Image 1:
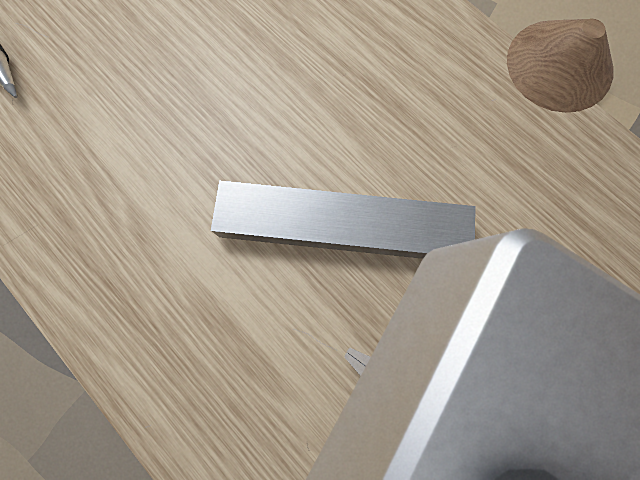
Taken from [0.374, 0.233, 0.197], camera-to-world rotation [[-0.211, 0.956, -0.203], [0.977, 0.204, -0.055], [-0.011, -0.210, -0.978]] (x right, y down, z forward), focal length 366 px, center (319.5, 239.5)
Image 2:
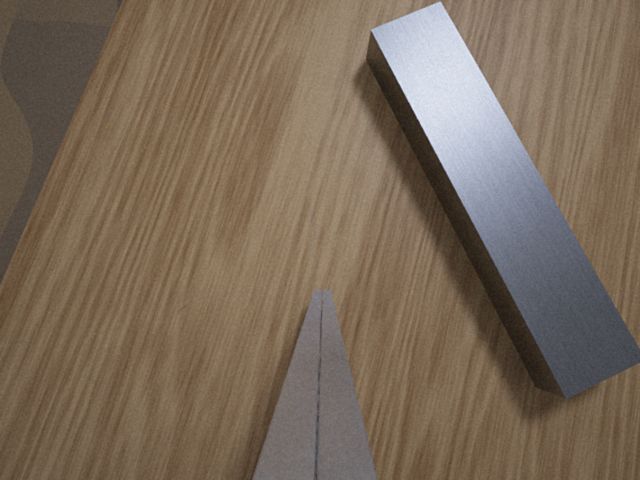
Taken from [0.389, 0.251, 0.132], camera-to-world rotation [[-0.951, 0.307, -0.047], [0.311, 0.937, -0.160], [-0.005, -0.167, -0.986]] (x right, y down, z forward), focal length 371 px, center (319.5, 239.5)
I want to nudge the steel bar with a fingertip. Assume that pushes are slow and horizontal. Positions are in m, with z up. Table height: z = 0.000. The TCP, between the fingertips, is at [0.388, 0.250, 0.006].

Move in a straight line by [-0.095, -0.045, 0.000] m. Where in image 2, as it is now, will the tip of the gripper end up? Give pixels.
[531, 100]

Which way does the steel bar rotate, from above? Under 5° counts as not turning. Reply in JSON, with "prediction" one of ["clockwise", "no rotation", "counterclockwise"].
{"prediction": "clockwise"}

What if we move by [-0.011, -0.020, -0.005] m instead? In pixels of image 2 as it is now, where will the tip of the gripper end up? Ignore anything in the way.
[334, 236]
